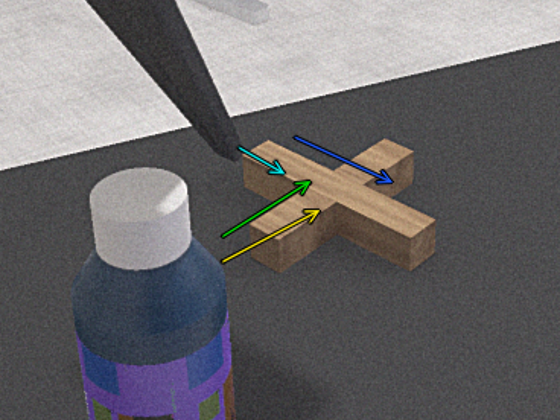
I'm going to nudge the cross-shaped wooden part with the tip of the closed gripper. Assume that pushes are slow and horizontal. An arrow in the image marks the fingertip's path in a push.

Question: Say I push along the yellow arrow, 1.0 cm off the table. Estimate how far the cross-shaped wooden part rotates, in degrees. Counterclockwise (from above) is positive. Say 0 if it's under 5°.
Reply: 0
